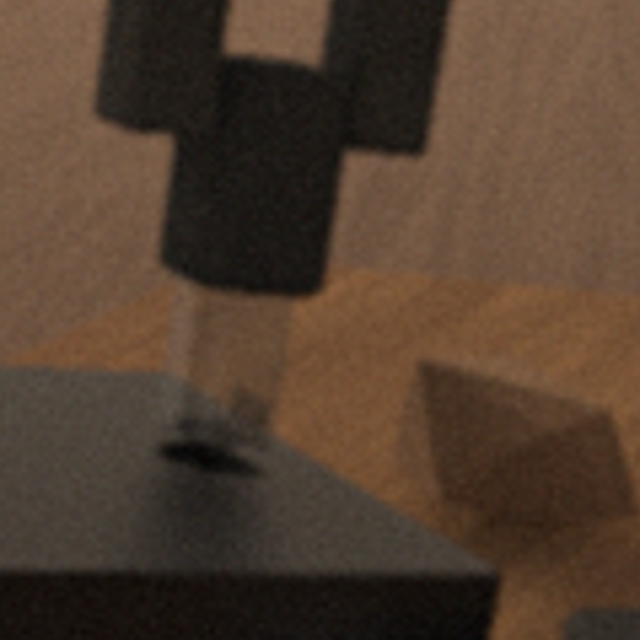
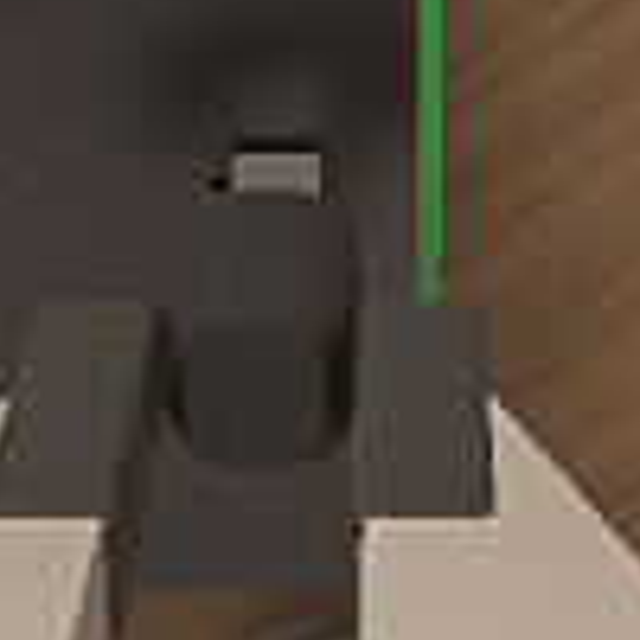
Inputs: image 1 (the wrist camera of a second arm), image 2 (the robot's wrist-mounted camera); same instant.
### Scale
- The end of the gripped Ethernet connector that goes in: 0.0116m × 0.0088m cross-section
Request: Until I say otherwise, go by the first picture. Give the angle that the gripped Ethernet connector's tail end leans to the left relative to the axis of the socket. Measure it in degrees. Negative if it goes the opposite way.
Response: 0
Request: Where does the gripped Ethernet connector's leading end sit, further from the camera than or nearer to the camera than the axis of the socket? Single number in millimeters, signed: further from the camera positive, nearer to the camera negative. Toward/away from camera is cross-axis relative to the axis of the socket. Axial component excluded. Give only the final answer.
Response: 0
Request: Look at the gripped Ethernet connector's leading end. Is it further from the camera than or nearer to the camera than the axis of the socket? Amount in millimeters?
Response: 0 mm
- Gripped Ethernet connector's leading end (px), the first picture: (216,432)
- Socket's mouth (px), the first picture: (212,457)
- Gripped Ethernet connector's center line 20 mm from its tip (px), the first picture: (246,227)
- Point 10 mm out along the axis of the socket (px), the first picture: (227,357)
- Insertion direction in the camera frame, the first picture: [-0.13, 0.93, 0.34]
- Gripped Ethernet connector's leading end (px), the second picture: (278,218)
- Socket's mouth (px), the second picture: (279,207)
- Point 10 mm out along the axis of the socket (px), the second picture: (273,251)
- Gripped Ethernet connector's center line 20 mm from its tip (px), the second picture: (266,311)
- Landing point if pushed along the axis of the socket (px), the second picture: (280,207)
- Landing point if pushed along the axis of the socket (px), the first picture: (213,457)
